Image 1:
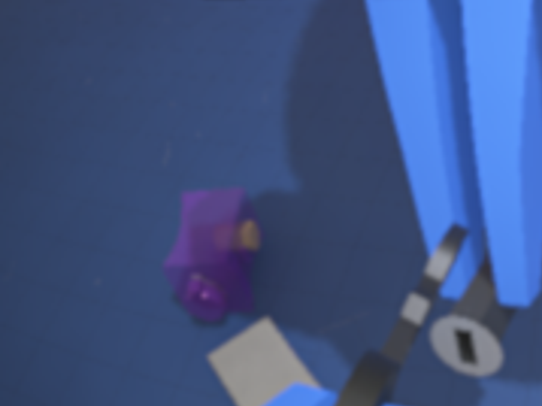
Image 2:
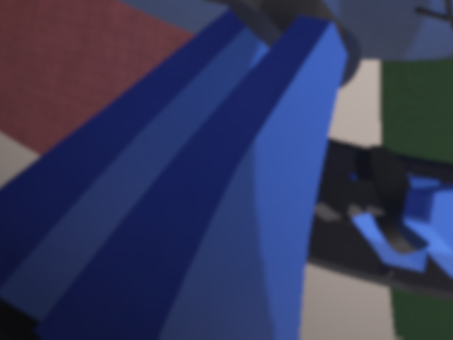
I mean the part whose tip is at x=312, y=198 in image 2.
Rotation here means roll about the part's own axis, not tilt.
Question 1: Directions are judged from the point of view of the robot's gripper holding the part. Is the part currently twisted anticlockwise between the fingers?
No
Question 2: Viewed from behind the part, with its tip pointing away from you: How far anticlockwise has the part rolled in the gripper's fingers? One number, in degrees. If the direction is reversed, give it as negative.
-29.7
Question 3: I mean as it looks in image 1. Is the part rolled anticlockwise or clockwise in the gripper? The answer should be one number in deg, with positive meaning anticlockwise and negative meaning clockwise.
-29.7
